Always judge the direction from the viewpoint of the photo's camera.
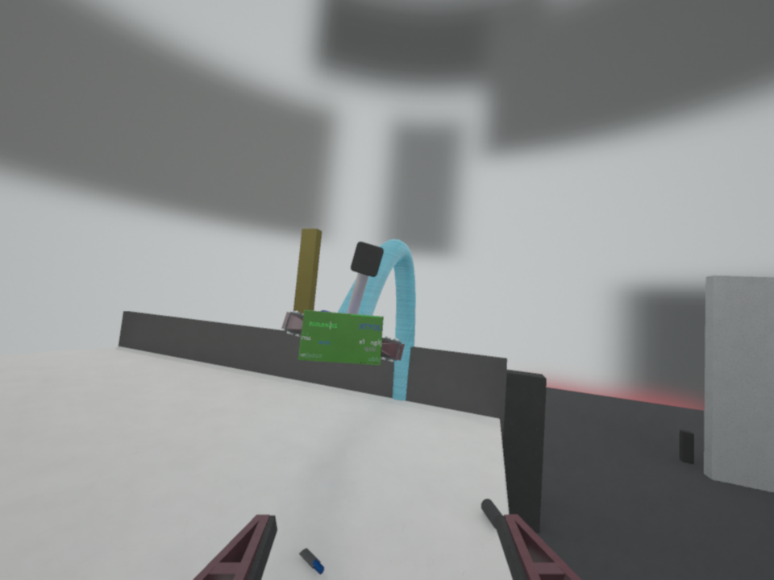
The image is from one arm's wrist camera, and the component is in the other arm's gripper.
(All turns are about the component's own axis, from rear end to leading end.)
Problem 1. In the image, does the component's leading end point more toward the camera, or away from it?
toward
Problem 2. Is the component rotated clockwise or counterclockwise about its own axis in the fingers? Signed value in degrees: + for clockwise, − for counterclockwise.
-11
